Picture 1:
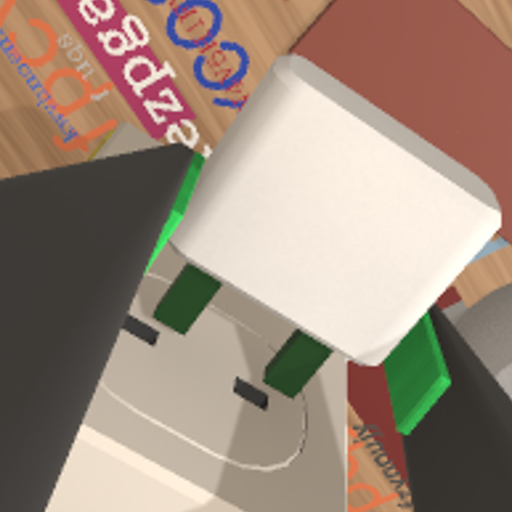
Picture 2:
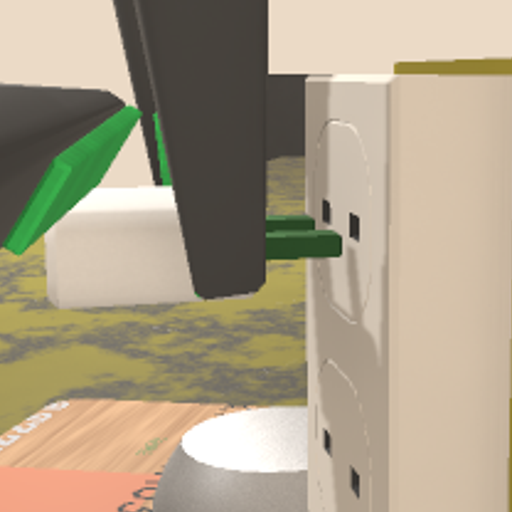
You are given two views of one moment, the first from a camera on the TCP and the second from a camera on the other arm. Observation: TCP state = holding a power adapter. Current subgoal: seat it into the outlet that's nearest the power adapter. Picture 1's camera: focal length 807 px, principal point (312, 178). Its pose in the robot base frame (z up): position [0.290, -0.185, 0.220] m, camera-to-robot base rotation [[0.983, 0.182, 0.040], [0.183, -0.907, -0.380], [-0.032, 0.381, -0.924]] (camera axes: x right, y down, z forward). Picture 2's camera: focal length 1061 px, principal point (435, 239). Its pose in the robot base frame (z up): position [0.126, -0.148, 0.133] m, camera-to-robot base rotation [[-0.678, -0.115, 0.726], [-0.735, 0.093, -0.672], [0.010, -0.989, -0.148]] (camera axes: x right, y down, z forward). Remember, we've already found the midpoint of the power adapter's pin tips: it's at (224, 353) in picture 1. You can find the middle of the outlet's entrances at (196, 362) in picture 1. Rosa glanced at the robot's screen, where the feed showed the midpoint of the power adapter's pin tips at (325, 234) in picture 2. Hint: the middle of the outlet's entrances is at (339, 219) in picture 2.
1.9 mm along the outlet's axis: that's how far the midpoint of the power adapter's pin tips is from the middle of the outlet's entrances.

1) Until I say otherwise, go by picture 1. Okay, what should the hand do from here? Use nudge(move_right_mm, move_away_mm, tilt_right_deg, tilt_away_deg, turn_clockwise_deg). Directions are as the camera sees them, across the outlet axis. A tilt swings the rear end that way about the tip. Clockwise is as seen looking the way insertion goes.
nudge(-2.9, -4.1, 0, 0, 0)
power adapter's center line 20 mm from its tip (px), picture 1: (289, 270)
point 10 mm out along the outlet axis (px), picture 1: (227, 320)
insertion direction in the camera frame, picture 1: [-0.57, 0.75, 0.33]
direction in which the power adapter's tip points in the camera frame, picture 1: [-0.57, 0.75, 0.33]
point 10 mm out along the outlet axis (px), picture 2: (286, 220)
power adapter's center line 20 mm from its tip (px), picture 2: (218, 238)
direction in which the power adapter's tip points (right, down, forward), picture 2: [0.95, -0.04, 0.32]
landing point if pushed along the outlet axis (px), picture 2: (335, 234)
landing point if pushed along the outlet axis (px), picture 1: (218, 361)
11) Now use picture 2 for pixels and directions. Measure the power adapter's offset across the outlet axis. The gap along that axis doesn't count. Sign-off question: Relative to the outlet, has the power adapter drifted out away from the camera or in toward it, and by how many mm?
Out away from the camera, 4.3 mm
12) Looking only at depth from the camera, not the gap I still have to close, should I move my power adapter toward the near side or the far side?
Toward the near side.
